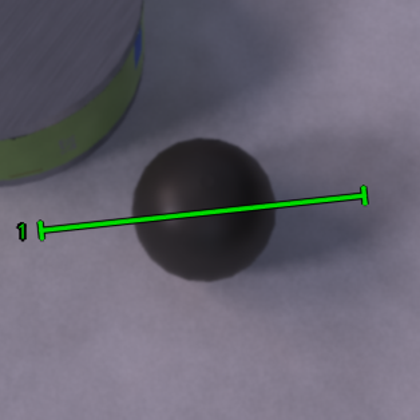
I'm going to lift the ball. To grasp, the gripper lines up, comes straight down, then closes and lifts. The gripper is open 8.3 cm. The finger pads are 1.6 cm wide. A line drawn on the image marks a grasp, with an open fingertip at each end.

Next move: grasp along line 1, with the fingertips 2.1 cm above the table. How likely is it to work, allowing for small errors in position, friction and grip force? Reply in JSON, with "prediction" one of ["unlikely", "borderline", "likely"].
{"prediction": "likely"}
